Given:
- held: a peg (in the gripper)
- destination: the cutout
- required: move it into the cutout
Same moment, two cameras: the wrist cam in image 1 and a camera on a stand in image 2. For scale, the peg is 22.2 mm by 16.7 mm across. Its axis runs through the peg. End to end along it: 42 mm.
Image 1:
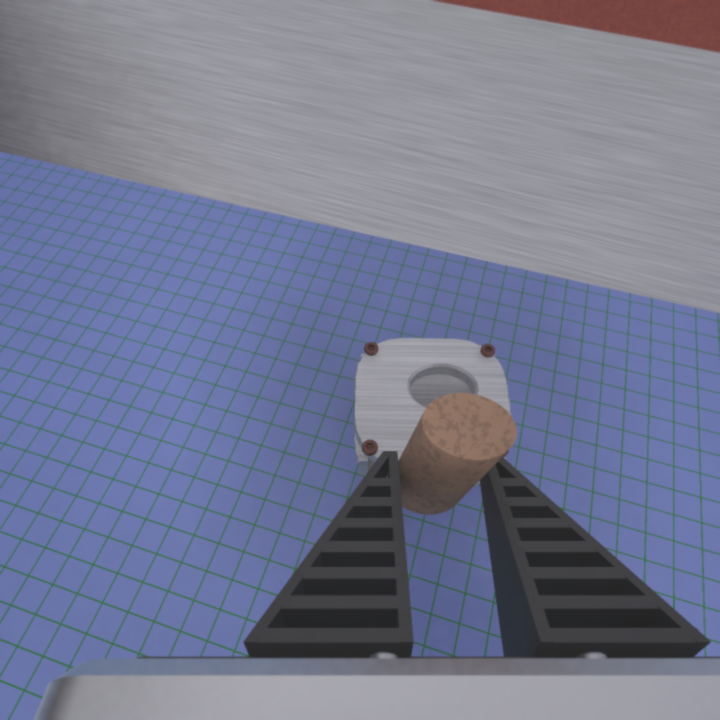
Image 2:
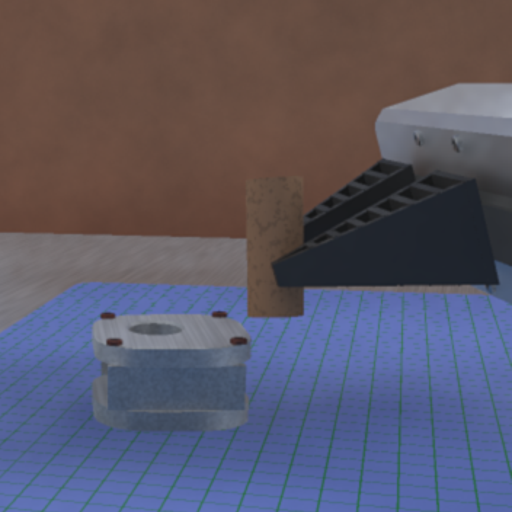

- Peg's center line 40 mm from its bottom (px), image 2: (274, 186)
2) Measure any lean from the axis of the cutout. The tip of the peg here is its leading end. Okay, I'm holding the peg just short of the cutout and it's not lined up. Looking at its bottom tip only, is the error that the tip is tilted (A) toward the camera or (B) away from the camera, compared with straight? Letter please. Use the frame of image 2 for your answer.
A
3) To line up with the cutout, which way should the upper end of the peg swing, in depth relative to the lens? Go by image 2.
Toward the lens
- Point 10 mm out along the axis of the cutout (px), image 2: (155, 297)
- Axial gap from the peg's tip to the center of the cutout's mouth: 5.0 mm
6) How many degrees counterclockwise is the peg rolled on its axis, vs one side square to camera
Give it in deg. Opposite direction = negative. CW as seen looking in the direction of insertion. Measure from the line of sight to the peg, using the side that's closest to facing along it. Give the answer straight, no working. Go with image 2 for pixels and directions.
11
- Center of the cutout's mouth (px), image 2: (155, 327)
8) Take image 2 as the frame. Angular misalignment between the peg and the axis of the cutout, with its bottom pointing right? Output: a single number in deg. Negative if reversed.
3
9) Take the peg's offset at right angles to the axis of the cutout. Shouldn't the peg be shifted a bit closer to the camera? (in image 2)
No
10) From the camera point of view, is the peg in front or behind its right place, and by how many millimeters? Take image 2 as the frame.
In front, 2.7 mm
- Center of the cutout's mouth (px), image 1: (442, 386)
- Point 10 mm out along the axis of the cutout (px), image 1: (446, 372)
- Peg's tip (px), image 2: (275, 315)
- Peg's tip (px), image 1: (425, 486)
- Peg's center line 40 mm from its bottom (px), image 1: (466, 429)
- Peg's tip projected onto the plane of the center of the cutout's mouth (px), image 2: (274, 331)
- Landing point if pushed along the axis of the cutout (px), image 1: (423, 491)
